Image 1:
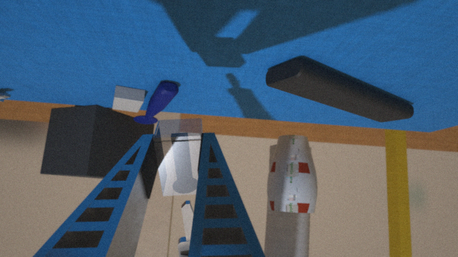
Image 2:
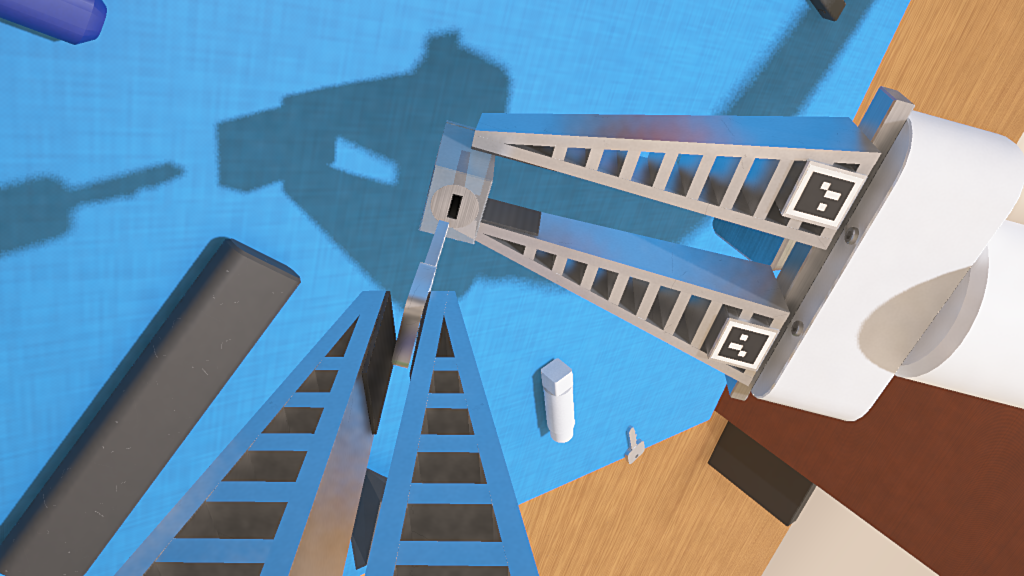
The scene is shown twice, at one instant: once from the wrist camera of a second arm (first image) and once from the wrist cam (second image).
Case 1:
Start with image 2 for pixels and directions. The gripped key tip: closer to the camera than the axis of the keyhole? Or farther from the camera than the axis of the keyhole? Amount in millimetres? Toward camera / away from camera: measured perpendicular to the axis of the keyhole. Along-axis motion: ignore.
closer, 0.4 mm
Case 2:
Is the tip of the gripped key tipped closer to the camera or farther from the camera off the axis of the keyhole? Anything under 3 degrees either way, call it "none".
none
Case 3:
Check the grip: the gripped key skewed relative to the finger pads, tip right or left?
right
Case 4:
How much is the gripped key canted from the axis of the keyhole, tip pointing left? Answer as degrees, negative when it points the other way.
-3
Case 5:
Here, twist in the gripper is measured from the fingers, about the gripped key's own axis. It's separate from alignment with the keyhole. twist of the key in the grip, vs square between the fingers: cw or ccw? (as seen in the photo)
cw
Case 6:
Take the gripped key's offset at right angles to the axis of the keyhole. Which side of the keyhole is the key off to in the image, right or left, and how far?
Left, 2.0 mm
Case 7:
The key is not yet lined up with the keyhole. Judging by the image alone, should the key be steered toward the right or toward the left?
Toward the right
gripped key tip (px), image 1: (187,202)
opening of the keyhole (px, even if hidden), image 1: (185,184)
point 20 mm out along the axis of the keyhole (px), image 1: (189,213)
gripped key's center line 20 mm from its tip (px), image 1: (191,227)
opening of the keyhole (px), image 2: (454,206)
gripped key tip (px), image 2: (442,227)
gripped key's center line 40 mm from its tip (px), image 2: (413,317)
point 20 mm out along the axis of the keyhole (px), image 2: (447,243)
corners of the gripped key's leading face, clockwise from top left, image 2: (438,222), (448,225), (446,232), (437,230)
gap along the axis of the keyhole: 13.5 mm
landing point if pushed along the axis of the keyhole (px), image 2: (447,203)
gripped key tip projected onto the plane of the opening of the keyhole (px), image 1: (185,182)
